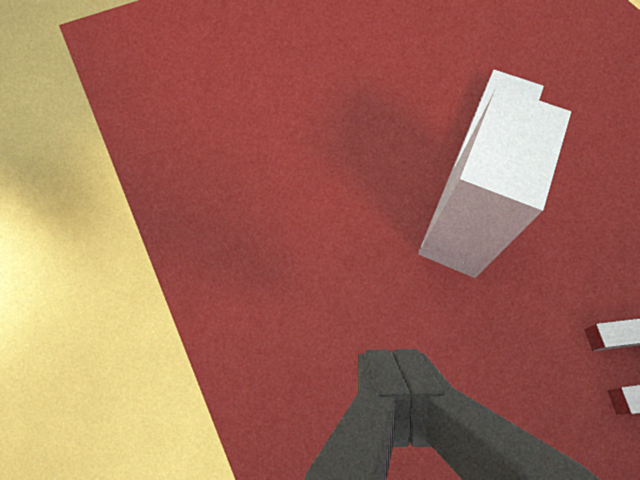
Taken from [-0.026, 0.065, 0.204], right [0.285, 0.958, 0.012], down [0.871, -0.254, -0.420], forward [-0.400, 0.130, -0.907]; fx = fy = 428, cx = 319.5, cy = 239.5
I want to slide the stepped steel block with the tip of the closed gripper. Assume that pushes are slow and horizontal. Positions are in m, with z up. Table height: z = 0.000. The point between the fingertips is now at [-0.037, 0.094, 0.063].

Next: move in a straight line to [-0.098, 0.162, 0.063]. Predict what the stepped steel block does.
It slides along with almost no turn.

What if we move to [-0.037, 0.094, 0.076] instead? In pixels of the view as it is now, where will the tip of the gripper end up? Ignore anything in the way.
[398, 365]

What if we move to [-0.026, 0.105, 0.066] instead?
[441, 395]

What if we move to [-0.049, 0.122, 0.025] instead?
[430, 337]
